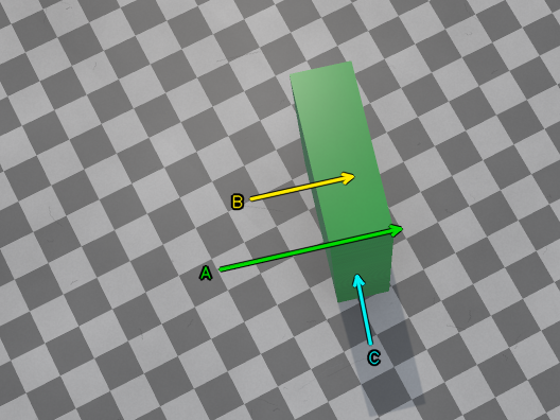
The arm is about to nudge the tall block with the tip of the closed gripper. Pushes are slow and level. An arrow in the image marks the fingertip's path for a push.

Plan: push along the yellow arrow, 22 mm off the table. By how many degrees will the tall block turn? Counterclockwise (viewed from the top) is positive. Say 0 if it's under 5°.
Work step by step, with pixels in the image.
The push goes from (251, 199) to (352, 176).
In the image, it goes mostly right.
The center of mass is at (343, 192). Projected to the push's height, it's at (345, 209).
The push's line passes above the center of mass.
Pushing right, above the center of mass, turns it clockwise.
Answer: -24
